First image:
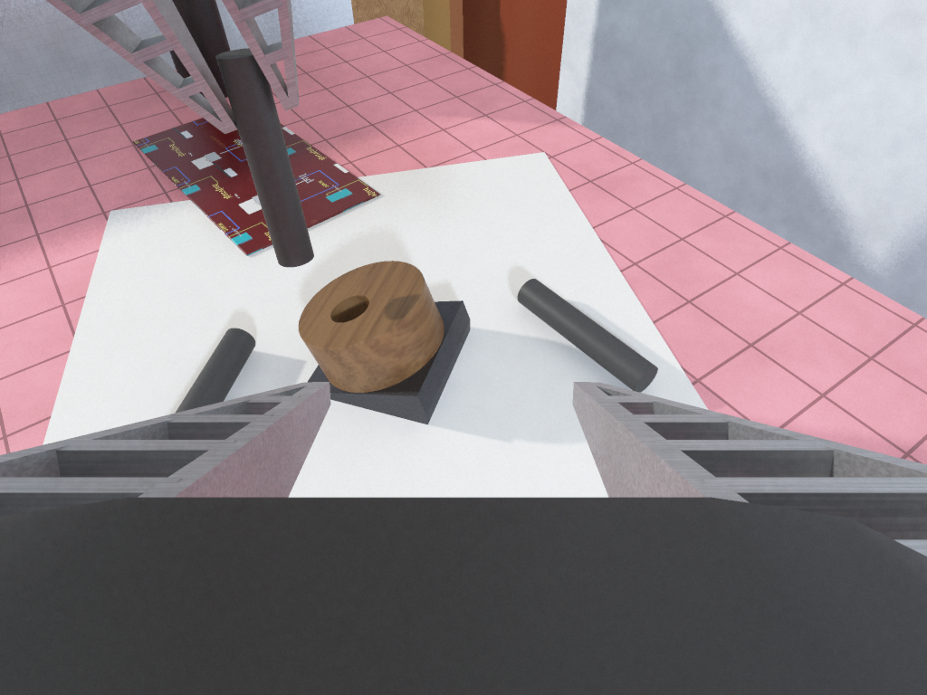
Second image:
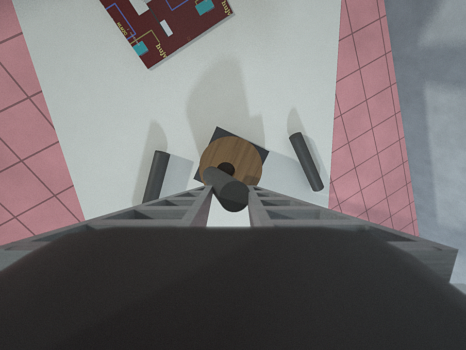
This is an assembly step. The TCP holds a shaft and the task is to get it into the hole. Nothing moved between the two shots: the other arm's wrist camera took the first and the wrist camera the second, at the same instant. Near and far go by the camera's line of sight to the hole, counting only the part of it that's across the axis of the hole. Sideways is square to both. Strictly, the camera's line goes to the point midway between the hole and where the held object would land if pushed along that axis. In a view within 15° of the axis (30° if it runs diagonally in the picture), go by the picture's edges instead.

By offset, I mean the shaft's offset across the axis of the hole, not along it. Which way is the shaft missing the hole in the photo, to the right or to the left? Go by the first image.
It's missing it to the left.

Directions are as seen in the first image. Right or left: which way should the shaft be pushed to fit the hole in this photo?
It should be pushed to the right.

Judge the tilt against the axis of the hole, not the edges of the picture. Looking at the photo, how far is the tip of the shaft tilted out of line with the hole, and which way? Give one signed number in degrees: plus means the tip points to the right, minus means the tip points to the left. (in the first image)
-13.3°

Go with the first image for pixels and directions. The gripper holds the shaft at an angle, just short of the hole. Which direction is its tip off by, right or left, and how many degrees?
Left, 13.3 degrees

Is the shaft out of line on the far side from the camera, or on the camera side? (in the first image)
On the far side from the camera, 4.8 mm.

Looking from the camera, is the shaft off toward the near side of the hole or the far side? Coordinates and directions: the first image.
Far side

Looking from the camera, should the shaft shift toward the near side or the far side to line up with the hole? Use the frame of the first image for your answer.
Near side
